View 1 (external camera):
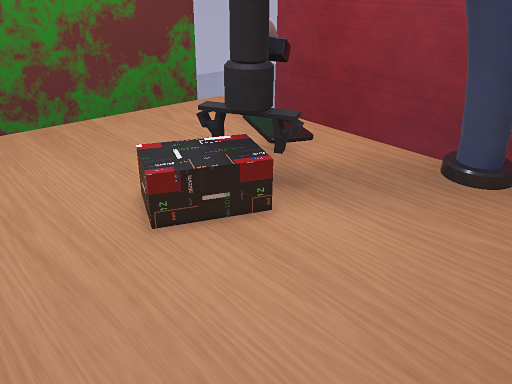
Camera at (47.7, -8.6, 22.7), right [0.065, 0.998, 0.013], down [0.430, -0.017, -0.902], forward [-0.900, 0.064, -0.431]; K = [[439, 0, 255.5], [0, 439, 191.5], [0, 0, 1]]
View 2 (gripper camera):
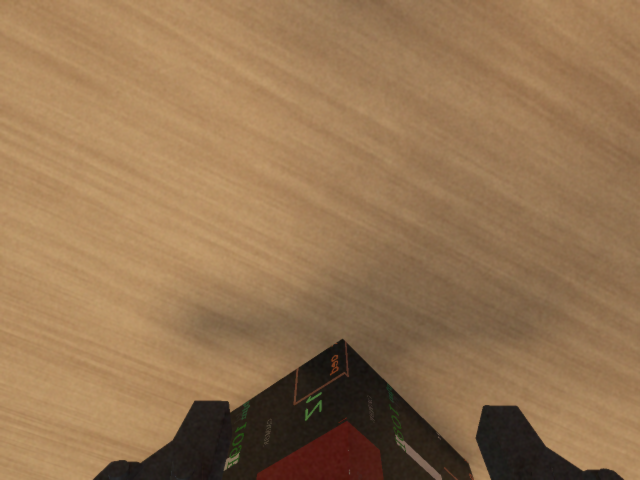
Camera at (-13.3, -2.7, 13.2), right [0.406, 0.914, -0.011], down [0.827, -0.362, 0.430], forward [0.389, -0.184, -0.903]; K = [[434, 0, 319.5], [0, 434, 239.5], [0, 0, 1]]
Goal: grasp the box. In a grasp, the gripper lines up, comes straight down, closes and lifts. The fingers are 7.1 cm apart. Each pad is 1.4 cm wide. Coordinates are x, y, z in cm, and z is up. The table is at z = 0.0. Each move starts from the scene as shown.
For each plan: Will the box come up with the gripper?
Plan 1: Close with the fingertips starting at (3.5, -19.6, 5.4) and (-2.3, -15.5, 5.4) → No
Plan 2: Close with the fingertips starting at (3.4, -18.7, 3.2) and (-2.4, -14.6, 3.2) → No
